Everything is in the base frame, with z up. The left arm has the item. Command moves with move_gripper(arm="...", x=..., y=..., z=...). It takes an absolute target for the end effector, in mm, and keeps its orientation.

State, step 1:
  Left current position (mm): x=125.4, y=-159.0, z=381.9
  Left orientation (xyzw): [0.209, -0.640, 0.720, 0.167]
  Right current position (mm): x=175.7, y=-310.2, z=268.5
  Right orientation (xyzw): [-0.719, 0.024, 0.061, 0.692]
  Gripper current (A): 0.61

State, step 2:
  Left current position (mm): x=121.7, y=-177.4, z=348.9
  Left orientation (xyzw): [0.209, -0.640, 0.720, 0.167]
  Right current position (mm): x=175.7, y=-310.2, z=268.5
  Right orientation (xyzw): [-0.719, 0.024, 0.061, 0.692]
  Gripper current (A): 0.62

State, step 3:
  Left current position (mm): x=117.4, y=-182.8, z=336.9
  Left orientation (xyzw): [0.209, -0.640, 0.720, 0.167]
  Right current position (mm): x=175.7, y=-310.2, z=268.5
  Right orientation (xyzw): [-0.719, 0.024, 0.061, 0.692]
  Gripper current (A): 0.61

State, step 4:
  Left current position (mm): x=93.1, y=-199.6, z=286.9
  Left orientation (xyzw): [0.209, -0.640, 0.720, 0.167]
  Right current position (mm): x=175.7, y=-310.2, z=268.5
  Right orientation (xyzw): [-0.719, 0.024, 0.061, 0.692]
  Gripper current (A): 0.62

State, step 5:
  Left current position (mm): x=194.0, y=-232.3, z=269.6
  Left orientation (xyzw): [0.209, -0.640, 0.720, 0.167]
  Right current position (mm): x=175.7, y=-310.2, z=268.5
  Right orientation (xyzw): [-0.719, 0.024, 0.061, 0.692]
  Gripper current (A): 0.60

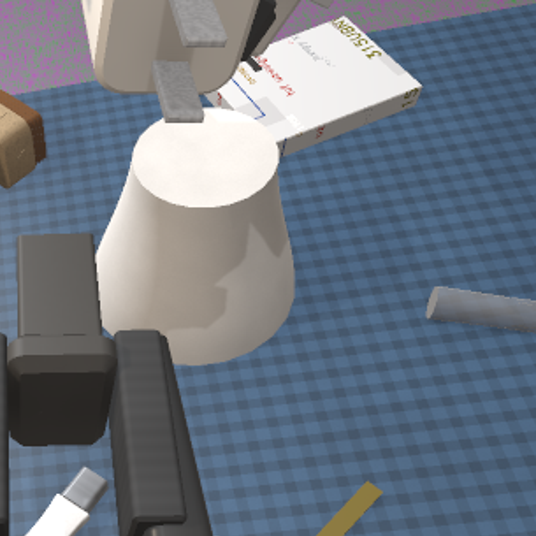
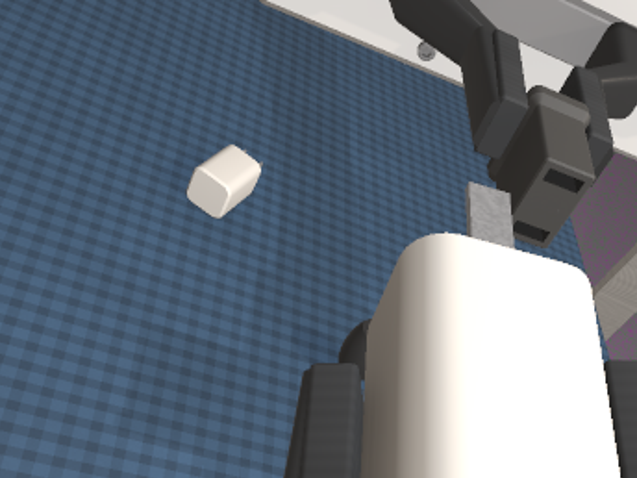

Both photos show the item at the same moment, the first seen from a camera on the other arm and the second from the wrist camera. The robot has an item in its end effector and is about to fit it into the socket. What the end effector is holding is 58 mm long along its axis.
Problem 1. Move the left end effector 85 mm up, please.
move_gripper(arm="left", x=194.0, y=-232.3, z=354.6)
